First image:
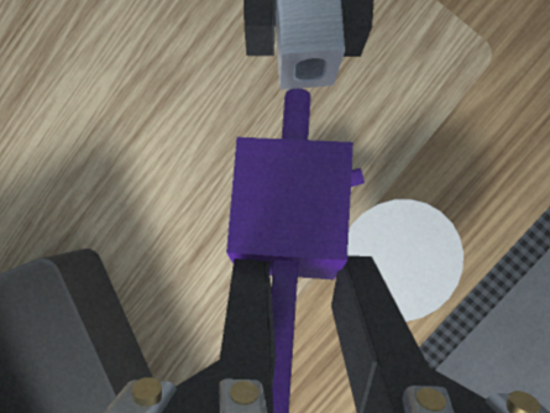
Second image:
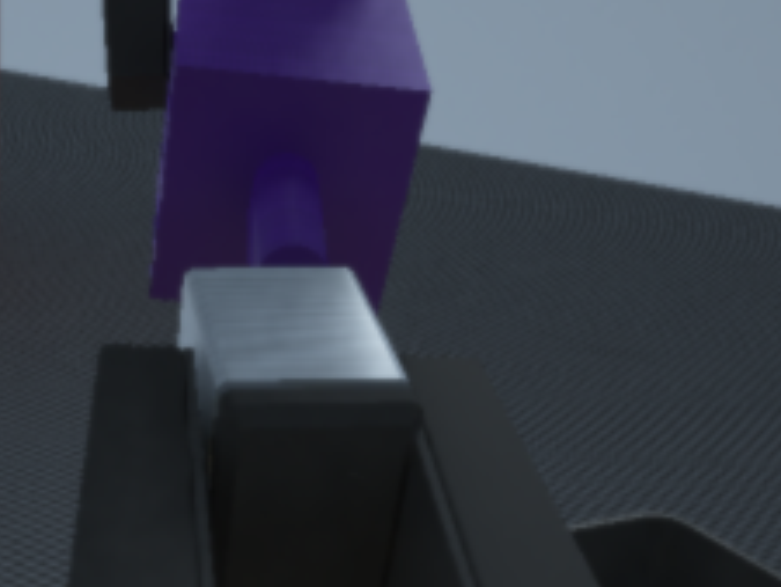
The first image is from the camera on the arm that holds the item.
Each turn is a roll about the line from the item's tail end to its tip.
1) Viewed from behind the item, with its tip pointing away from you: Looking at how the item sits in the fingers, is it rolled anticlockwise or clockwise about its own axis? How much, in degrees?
Anticlockwise, 6 deg

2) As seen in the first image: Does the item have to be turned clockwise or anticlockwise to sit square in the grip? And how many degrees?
Clockwise, 6 deg

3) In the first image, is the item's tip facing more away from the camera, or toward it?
Away
